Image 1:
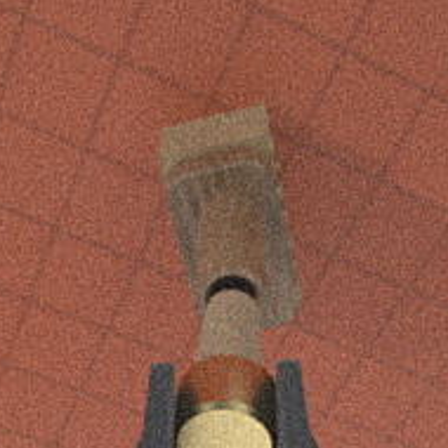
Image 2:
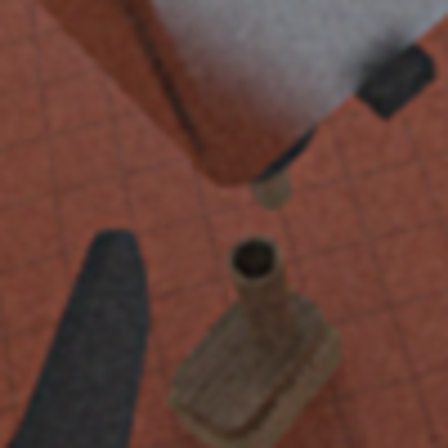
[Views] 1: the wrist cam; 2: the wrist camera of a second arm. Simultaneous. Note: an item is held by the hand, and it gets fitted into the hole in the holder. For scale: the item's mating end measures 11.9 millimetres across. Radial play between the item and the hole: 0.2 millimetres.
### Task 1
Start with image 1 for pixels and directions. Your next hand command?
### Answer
Tilt the item's tail end 3 degrees right and 3 degrees to the near side, pivoting on its tip. Shift the item 1.01 cm to the far side. Then push it straight in.
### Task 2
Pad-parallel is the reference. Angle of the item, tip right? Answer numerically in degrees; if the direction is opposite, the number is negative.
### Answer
3
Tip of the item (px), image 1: [232, 312]
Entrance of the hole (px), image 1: [232, 299]
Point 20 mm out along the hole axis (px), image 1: [234, 349]
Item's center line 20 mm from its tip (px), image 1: [228, 377]
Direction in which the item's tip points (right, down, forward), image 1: [0.07, -0.64, 0.77]
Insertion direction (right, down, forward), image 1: [0.02, -0.59, 0.81]
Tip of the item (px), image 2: [273, 193]
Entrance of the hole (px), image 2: [254, 259]
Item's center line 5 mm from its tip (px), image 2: [269, 182]
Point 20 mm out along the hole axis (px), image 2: [245, 223]
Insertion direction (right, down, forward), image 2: [0.00, 0.44, 0.90]
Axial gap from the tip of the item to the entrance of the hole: 2.30 cm
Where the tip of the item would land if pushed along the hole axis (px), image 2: [282, 236]
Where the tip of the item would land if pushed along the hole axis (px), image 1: [230, 257]
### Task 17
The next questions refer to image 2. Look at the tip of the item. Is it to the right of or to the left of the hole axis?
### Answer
Right
